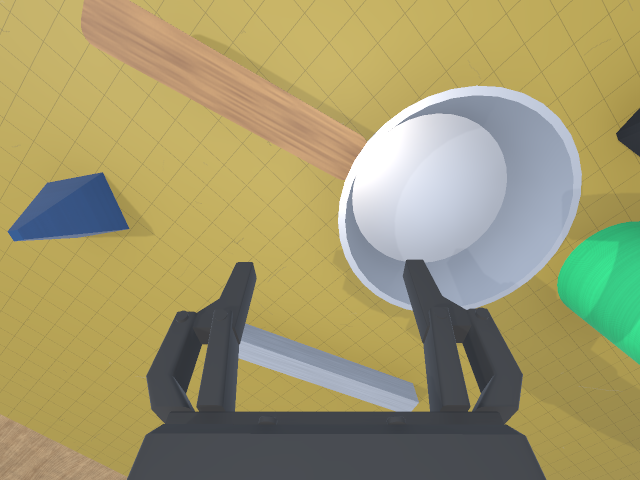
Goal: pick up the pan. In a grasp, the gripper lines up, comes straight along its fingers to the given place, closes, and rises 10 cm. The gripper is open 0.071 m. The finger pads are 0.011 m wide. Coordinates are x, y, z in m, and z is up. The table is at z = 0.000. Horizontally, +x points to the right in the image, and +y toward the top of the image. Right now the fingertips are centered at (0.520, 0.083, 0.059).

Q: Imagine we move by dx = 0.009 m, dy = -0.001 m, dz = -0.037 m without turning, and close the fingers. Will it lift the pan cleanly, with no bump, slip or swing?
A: No.

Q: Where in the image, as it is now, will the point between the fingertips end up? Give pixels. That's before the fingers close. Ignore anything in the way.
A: (343, 240)

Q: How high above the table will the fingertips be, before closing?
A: 0.022 m

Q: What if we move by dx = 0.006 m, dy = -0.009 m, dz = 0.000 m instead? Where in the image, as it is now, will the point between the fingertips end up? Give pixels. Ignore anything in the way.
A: (340, 285)

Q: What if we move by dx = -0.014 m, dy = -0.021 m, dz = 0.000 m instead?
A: (300, 305)
